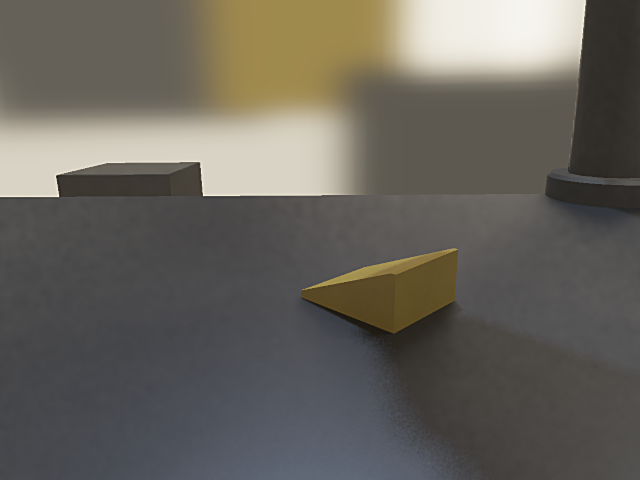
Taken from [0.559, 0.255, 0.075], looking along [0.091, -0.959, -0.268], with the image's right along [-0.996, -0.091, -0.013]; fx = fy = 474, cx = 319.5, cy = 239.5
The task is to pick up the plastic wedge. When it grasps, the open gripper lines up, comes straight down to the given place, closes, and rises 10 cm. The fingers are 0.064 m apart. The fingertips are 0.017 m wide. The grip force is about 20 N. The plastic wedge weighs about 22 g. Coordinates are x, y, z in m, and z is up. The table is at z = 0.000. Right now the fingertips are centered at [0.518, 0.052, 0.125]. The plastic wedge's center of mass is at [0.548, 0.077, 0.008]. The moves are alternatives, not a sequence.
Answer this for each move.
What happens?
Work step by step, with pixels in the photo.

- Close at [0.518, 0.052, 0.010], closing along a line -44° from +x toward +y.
Open fingertips: [399, 245] and [527, 278]
Their height above the table: 0.010 m
Way in: clear.
Between the pads: nothing. They close 0.009 m to the side of it.
Answer: The fingers miss it, and close on air.

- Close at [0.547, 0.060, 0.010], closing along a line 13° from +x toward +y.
Open fingertips: [315, 270] and [460, 261]
Their height above the table: 0.010 m
Way in: clear.
The fingers overlap it by 0.007 m from their tips.
They meet a corner or a slope.
That's too steep for friction to hold.
Answer: It slips out of the fingers as they lift.
